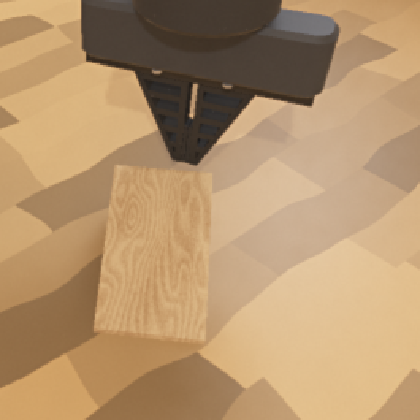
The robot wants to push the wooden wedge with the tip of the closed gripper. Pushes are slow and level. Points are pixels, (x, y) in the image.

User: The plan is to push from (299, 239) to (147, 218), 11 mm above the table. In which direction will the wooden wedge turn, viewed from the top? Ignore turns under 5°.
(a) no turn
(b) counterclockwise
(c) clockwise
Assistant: b

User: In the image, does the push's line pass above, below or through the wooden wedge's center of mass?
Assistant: Above it

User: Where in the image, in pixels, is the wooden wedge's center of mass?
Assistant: (157, 238)

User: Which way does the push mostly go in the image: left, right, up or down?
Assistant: left
